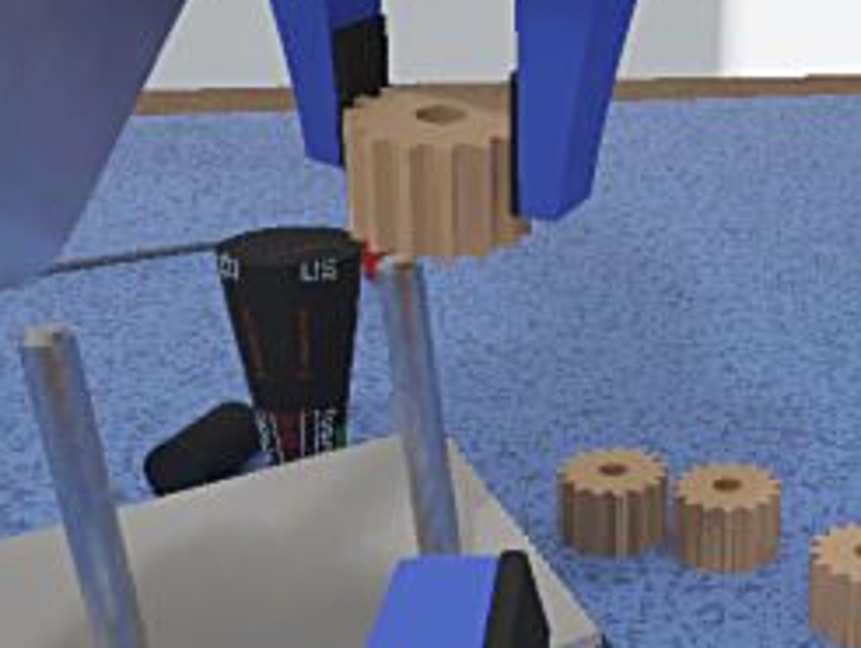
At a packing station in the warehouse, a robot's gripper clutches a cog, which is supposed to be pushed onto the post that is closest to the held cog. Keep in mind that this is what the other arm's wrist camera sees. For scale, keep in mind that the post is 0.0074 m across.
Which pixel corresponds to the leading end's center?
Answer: (443, 222)
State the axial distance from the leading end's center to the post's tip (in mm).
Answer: 7
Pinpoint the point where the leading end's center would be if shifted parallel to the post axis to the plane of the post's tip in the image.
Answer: (448, 264)
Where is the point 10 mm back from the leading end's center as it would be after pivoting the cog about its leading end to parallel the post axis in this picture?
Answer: (435, 161)
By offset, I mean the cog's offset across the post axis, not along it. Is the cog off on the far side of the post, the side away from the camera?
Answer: No
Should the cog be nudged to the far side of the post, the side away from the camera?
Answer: Yes
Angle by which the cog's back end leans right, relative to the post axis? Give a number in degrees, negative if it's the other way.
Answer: +5
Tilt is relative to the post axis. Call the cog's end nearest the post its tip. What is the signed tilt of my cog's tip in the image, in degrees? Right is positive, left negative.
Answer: -5°
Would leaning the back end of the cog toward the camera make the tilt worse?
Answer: Yes
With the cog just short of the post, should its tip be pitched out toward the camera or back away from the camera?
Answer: Out toward the camera
